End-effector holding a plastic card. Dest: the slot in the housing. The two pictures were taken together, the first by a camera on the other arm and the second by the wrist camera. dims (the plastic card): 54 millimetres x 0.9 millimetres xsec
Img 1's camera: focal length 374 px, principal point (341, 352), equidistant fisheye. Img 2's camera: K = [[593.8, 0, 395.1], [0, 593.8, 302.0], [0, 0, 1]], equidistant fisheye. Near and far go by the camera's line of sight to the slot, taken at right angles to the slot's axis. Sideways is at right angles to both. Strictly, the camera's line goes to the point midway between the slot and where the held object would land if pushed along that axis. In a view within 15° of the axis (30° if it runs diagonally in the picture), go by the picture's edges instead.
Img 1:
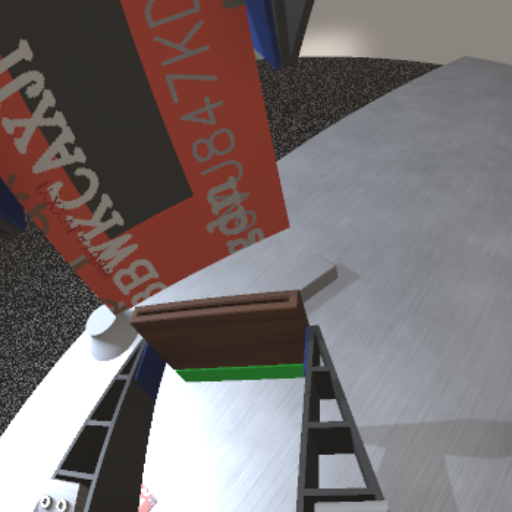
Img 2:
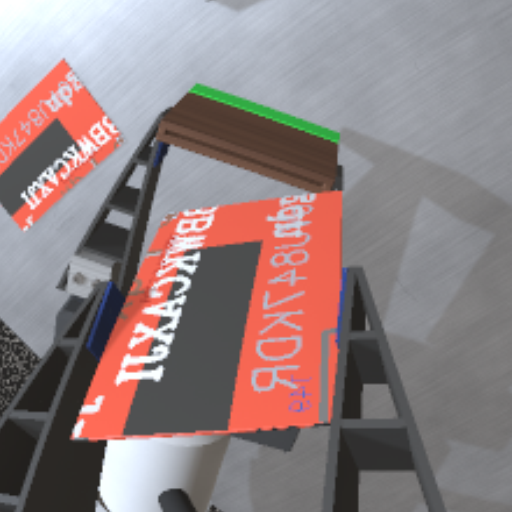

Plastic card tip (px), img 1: (200, 269)
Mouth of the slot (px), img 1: (207, 305)
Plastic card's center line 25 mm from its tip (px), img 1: (164, 200)
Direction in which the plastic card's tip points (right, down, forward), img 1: [0.05, 0.46, 0.89]
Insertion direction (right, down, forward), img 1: [0.09, 0.49, 0.87]
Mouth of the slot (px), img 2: (244, 159)
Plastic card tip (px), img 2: (251, 202)
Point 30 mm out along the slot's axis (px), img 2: (225, 199)
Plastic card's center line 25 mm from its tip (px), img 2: (238, 249)
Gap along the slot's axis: 2.05 cm
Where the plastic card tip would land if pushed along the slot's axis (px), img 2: (261, 175)
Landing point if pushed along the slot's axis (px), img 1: (225, 312)
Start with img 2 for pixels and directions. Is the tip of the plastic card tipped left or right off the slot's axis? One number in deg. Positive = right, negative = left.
-2
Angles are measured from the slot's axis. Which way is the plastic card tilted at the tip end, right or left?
Left
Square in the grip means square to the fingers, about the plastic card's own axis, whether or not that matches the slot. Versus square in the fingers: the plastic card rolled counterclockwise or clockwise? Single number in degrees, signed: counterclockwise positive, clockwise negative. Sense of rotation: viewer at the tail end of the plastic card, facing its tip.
-1
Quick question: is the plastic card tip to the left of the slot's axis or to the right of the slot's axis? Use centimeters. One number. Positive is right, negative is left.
0.72
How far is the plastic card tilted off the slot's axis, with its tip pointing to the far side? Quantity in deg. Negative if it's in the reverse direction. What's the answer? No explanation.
-2
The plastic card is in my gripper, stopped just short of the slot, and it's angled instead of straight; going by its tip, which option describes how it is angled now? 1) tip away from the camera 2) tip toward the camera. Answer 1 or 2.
2
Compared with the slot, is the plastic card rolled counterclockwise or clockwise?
Counterclockwise
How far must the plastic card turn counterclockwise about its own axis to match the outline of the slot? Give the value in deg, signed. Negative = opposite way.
-29
